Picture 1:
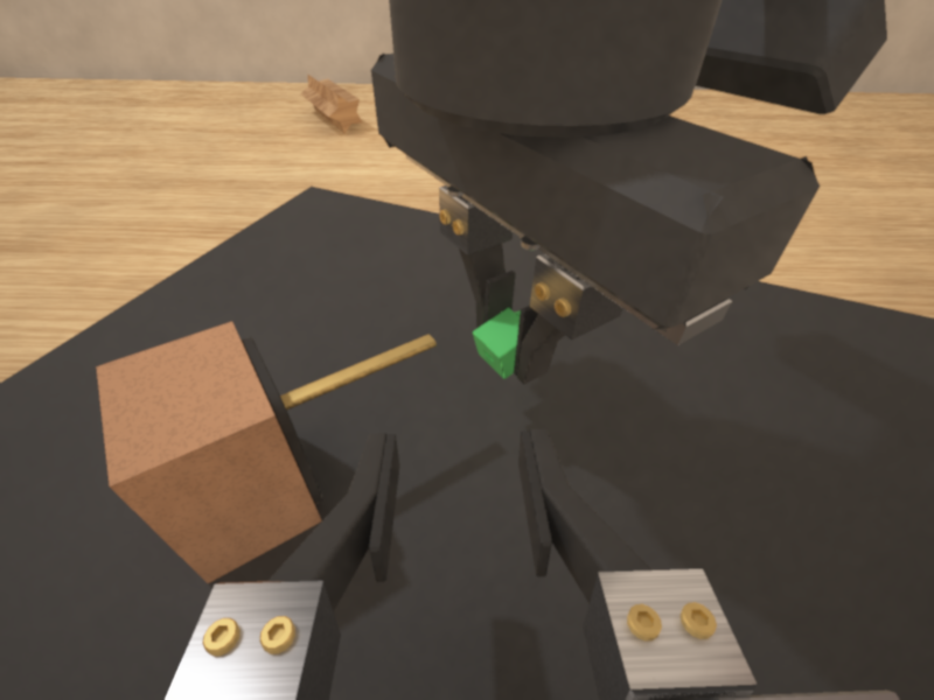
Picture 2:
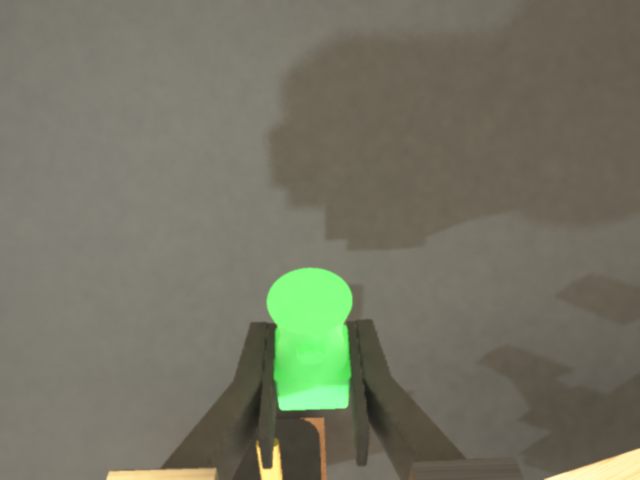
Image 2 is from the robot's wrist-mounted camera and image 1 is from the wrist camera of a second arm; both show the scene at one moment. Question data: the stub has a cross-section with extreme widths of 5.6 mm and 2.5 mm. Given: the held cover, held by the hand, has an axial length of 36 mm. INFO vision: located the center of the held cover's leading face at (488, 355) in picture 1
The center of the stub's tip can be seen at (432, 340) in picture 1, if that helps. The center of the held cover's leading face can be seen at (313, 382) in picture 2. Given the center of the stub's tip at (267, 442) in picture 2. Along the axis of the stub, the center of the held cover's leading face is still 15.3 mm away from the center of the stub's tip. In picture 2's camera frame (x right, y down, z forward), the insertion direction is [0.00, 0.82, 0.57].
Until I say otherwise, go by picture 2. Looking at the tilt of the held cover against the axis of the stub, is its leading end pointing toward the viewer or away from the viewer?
away

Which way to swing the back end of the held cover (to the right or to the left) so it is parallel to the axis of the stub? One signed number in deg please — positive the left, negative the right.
-2

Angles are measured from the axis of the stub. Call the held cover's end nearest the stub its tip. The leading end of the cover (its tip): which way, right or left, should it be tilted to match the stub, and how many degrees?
Left, 2°

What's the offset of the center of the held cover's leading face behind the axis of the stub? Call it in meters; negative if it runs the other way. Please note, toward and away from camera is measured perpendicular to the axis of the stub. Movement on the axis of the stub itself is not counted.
0.0048

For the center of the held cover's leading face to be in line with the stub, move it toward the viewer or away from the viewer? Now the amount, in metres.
toward, 0.0048 m

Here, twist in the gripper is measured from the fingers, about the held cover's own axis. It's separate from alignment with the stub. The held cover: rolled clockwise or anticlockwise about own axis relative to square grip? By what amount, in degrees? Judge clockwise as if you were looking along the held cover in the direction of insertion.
0°
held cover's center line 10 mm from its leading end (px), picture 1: (510, 340)
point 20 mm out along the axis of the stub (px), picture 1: (480, 319)
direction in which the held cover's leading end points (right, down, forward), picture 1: [-0.80, 0.55, -0.23]
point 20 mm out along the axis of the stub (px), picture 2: (261, 392)
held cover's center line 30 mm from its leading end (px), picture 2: (310, 317)
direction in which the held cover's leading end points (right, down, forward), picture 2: [0.01, 0.66, 0.75]
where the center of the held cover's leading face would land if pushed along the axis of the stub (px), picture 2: (314, 420)
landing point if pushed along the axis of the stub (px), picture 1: (450, 373)

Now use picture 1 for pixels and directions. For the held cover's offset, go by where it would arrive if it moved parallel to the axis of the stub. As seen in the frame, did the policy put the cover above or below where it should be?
Below

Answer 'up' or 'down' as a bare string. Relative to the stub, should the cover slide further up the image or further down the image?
up
